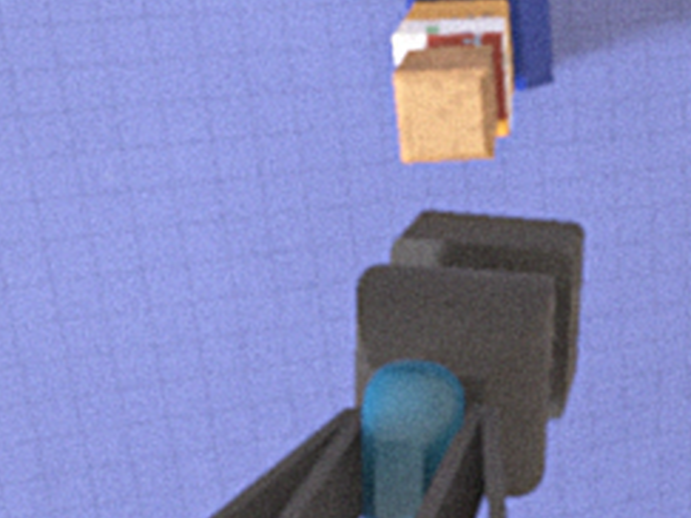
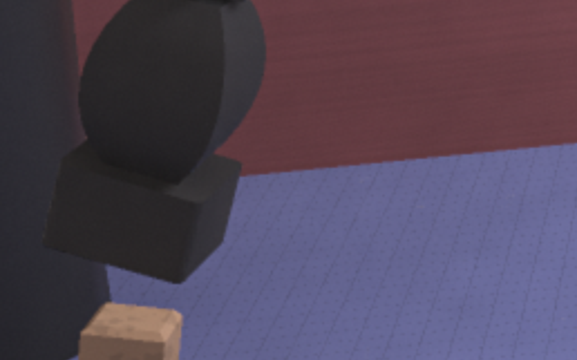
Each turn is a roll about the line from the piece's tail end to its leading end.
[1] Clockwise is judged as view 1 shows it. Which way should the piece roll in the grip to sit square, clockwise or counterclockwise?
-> Counterclockwise
